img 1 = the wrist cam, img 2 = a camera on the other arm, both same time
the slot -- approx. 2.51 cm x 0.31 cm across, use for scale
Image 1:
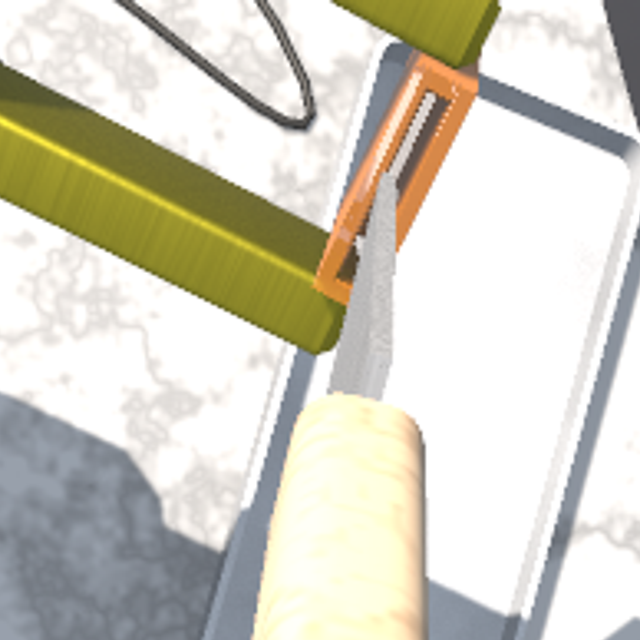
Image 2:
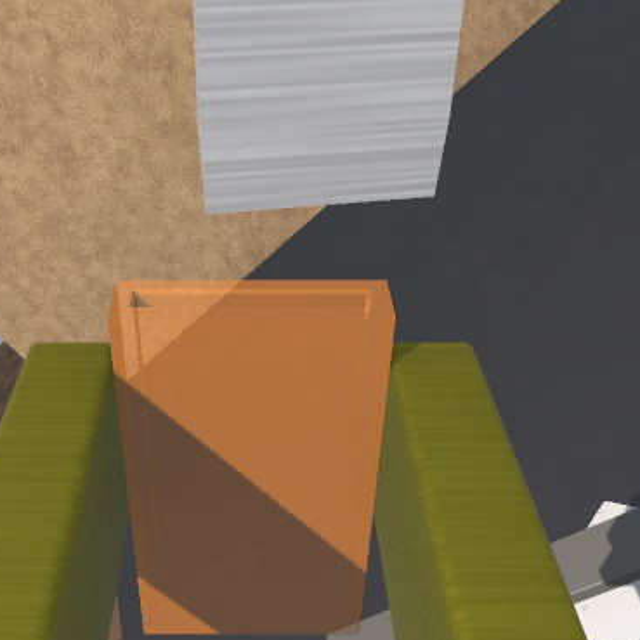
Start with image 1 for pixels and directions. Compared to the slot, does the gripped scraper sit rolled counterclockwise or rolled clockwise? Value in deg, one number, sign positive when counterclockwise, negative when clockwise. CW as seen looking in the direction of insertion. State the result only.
12
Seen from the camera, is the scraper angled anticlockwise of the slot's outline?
Yes
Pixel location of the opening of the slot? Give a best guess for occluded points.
(391, 194)
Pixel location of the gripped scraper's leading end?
(362, 270)
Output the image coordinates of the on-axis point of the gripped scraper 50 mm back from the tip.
(351, 423)
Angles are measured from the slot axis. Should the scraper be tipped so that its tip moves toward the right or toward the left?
Its tip should move toward the right.
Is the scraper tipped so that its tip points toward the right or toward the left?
Its tip points toward the left.
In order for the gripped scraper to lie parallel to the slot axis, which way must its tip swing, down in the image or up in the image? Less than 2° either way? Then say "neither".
neither
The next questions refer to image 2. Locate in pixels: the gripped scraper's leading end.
(321, 203)
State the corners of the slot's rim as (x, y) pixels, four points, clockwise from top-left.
(136, 290), (366, 290), (369, 305), (133, 305)
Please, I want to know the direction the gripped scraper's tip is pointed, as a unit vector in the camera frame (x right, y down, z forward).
[0.00, 0.82, 0.57]
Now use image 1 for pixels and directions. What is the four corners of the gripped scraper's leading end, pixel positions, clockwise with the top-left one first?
(383, 171), (392, 173), (343, 362), (335, 360)
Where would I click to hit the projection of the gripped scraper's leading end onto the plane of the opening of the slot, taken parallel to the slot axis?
(368, 247)
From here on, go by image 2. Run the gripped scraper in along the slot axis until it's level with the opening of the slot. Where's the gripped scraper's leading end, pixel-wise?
(316, 296)
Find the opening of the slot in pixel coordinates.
(251, 297)
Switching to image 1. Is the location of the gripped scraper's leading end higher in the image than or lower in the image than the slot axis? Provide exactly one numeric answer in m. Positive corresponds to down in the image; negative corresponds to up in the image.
0.0065
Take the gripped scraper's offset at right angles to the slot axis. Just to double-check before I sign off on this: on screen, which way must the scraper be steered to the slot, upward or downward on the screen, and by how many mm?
Upward, 6.5 mm
